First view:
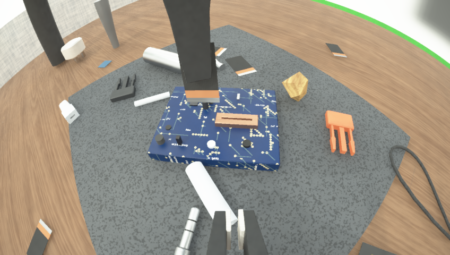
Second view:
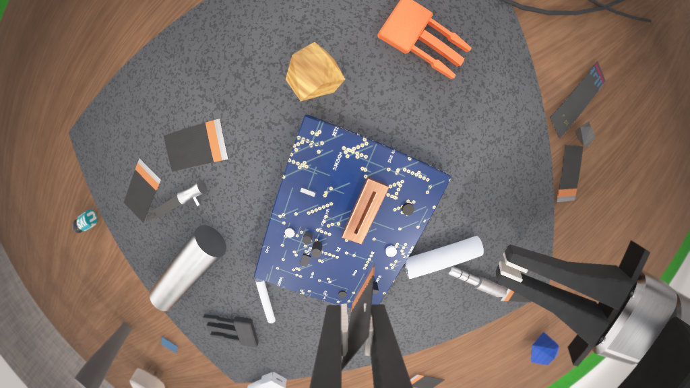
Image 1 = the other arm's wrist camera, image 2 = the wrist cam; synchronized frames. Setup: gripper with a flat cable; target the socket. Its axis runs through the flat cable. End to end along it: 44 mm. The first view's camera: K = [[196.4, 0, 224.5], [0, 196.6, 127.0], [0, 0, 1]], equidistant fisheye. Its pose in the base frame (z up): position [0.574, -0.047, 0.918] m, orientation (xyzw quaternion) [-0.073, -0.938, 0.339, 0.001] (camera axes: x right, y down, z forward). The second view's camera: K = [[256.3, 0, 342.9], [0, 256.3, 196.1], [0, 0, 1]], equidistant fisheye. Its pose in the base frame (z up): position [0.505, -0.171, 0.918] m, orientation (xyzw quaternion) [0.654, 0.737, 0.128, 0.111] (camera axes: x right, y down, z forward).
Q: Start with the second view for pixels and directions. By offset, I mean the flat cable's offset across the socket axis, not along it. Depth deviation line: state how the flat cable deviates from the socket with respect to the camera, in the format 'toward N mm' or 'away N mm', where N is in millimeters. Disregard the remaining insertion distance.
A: away 24.1 mm
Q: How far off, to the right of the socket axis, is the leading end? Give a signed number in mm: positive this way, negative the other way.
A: -5.6
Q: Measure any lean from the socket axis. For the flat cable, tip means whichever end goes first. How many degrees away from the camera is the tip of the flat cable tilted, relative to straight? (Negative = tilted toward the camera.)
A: 3°
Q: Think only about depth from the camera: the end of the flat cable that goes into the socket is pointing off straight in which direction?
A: Away from the camera
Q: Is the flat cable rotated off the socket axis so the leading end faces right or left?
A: Right
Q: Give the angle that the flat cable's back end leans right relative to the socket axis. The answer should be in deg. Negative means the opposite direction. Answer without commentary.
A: -8
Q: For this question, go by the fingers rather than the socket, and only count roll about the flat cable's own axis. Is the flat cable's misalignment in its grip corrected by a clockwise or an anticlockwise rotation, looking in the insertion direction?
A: Anticlockwise
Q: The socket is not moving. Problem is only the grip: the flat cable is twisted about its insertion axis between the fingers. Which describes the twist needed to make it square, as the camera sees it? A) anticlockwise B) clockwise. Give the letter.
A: A
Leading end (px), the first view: [203, 102]
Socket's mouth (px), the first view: [236, 118]
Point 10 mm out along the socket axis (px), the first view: [236, 110]
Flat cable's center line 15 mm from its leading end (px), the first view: [200, 83]
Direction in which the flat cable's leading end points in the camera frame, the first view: [0.06, 0.74, 0.67]
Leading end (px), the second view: [363, 281]
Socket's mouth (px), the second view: [364, 213]
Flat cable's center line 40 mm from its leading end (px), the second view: [354, 347]
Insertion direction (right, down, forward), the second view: [0.00, -0.33, 0.94]
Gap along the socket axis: 24.3 mm
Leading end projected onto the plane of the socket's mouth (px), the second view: [360, 254]
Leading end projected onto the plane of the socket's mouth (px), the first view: [207, 123]
